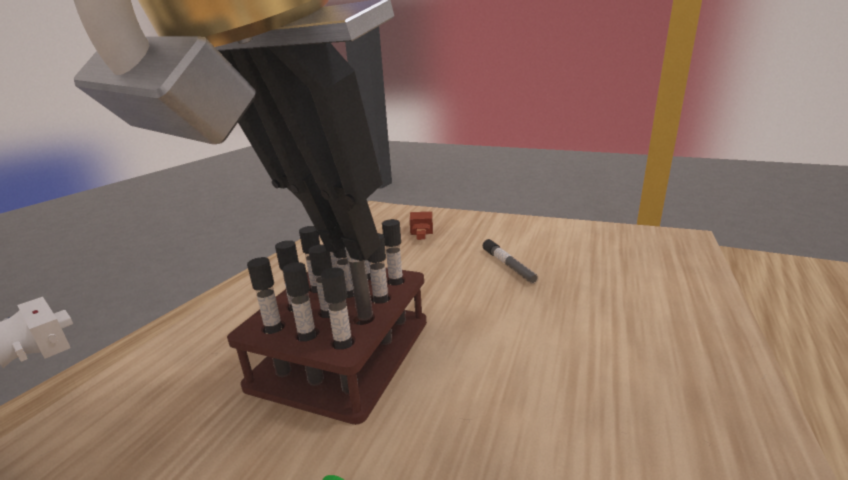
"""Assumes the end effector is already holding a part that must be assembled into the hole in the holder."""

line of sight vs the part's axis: 59°
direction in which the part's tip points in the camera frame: [0.09, 0.92, 0.38]
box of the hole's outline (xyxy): [353, 312, 373, 323]
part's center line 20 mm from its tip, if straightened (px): (361, 286)
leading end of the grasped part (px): (365, 316)
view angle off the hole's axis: 57°
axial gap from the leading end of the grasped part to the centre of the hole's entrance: 1.4 mm
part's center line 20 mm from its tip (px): (360, 286)
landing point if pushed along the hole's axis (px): (365, 318)
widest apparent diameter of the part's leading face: 14 px
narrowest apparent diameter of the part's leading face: 7 px
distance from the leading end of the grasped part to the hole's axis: 1.6 mm
